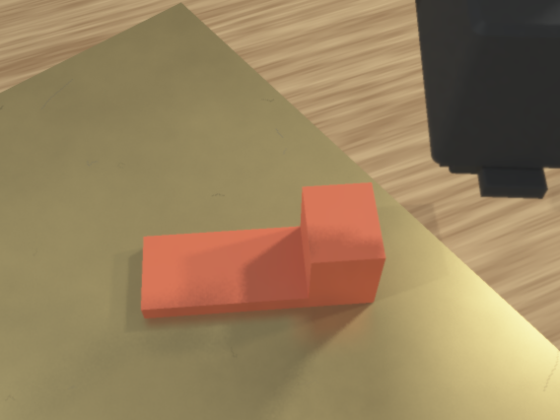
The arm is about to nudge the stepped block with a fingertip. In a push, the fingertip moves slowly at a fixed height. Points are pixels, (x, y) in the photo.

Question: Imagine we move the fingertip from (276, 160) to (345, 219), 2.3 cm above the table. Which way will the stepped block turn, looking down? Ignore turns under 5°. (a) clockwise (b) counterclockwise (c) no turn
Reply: a
